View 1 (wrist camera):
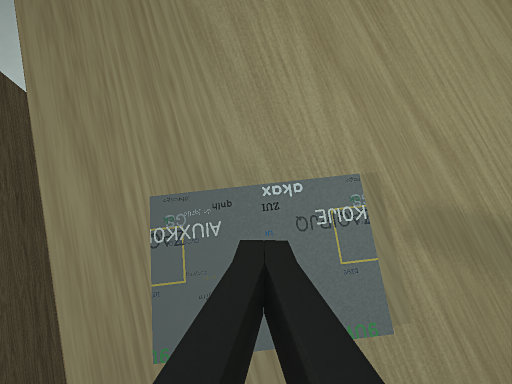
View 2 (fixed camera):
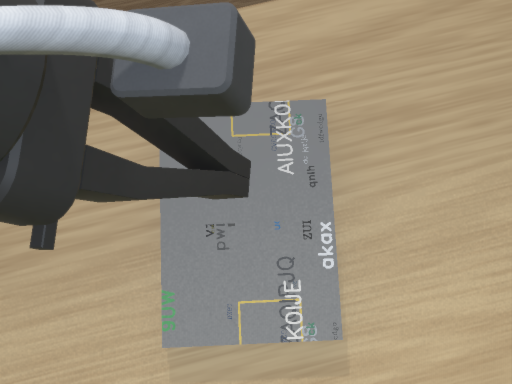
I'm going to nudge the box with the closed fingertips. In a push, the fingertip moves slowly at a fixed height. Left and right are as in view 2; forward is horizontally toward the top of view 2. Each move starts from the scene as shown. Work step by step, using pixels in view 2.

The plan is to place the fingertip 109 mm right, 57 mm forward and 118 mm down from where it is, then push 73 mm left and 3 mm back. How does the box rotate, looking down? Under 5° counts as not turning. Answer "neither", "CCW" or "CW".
Center of mass: (247, 221)
Path: (385, 142) to (286, 146)
Looking along the push, its line passes 56 mm right of the center of mass.
Pushing on the right turns it counterclockwise.
Answer: CCW

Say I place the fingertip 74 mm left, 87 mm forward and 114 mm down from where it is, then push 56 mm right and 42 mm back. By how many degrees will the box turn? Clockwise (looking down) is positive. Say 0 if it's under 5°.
Center of mass: (247, 221)
Path: (139, 101) to (213, 155)
Looking along the push, its line passes 24 mm left of the center of mass.
Pushing on the left turns it clockwise.
Answer: 16

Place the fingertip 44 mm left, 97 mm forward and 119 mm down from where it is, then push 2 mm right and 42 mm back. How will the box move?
Center of mass: (247, 221)
Path: (180, 91) to (181, 145)
Looking along the push, its line passes 47 mm right of the center of mass.
Pushing on the right turns it counterclockwise.
Answer: It slides, and turns counterclockwise by about 10° (seen from above).

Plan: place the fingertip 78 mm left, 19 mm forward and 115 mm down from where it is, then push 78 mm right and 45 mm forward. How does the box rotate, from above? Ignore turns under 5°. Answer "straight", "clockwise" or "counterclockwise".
Center of mass: (247, 221)
Path: (130, 191) to (238, 132)
Looking along the push, its line passes 61 mm left of the center of mass.
Pushing on the left turns it clockwise.
Answer: clockwise

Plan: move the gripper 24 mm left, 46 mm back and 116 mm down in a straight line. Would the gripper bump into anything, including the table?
Path of the gripper's tip: (232, 180) to (203, 280)
Height above the table: 126 mm to 10 mm
After 106 mm, a finger hits the box at (192, 281).
Answer: Yes.

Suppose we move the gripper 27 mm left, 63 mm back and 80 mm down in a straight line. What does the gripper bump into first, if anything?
Path of the gripper's tip: (232, 180) to (193, 303)
Height above the table: 126 mm to 46 mm
Nothing is in the way.
Answer: Nothing
